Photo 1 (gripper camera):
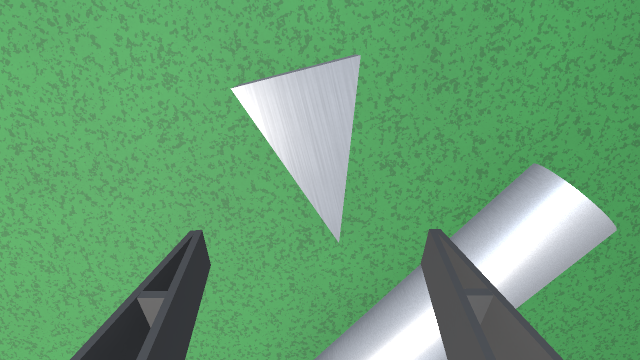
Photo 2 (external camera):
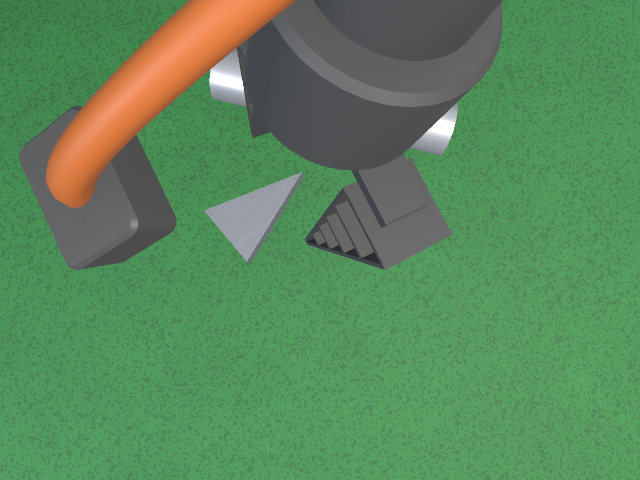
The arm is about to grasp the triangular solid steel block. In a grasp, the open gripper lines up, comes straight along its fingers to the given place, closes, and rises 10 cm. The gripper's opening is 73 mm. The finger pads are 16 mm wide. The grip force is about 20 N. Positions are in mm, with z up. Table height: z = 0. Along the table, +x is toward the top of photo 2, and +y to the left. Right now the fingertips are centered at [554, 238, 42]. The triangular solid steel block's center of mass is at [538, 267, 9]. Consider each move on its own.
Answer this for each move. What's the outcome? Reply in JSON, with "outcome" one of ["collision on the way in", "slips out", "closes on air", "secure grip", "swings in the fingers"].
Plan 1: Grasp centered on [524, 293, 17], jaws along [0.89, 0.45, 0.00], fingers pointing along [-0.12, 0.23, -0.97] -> {"outcome": "slips out"}
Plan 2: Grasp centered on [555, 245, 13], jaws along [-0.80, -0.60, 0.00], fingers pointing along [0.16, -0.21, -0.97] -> {"outcome": "secure grip"}
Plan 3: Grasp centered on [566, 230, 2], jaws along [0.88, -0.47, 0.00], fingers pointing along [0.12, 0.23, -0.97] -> {"outcome": "collision on the way in"}
